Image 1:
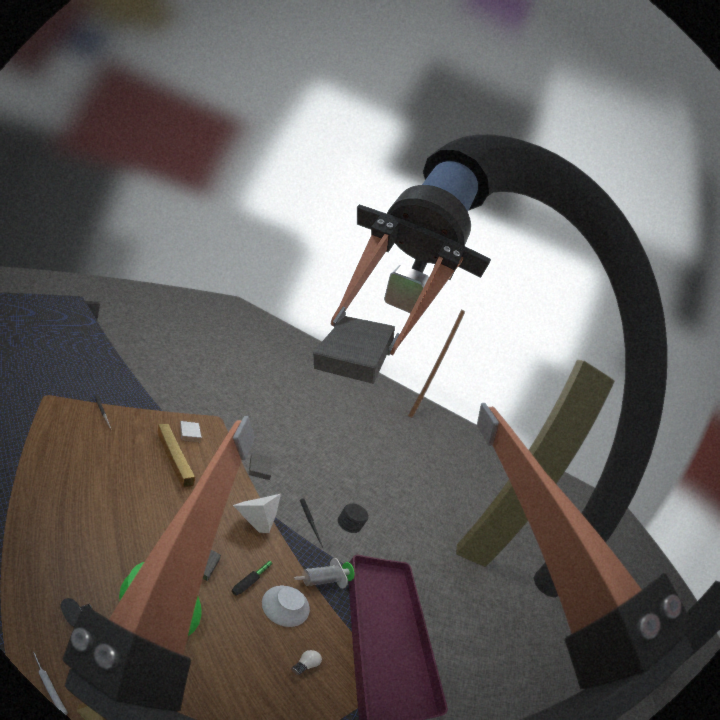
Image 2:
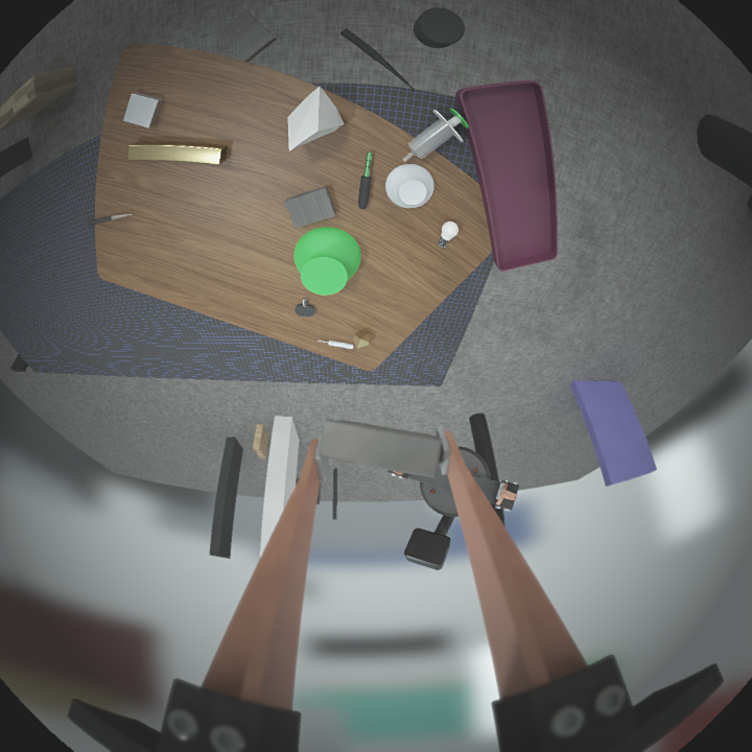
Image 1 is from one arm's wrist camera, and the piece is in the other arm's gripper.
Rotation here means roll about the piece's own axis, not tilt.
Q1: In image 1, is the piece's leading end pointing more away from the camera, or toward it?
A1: Toward
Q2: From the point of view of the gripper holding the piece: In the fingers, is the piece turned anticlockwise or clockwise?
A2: Clockwise
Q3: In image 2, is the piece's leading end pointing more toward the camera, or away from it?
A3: Away
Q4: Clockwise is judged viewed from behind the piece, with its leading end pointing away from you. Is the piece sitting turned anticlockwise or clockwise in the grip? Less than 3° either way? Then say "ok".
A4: Clockwise
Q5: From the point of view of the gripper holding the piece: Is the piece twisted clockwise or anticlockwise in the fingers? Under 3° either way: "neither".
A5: Clockwise
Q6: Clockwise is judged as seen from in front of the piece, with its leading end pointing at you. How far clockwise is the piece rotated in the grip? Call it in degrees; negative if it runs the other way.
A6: -13
